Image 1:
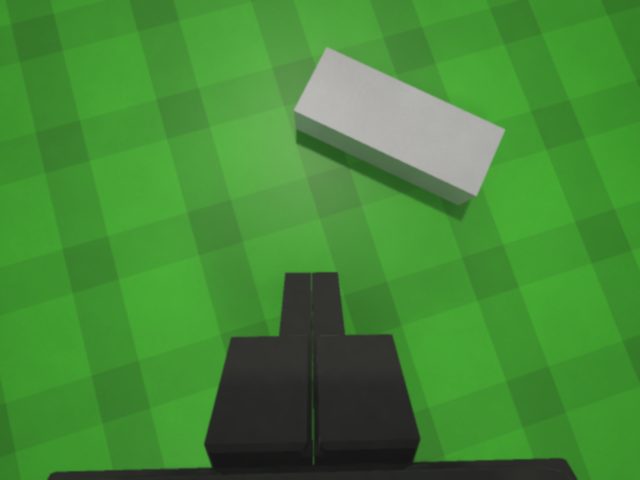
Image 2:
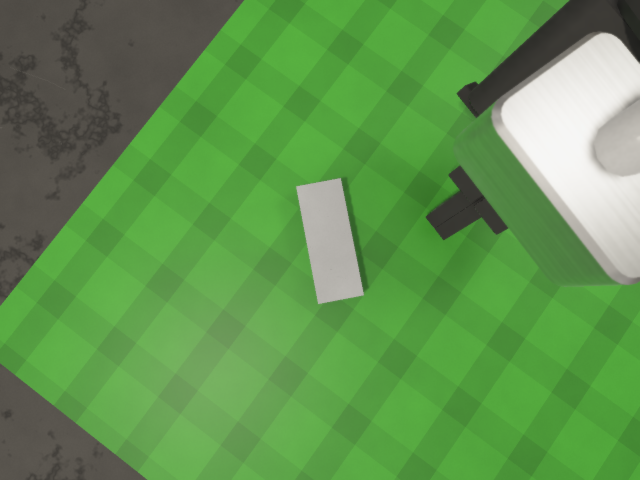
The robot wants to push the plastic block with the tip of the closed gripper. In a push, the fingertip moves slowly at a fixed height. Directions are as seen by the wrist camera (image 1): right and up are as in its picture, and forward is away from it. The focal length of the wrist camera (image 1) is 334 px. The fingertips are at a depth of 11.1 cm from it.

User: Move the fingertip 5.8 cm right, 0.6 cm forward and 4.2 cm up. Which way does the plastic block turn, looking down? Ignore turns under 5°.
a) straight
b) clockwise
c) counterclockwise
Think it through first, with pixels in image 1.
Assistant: The push goes from [311, 294] to [477, 172].
In image 1, it goes mostly right.
The center of mass is at [395, 129].
The push's line passes below the center of mass.
Pushing right, below the center of mass, turns it counterclockwise.
Answer: c

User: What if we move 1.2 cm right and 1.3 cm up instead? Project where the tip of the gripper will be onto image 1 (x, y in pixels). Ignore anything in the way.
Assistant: [346, 254]

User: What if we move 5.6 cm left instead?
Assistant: [143, 292]

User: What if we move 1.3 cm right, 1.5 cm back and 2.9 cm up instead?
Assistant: [354, 200]
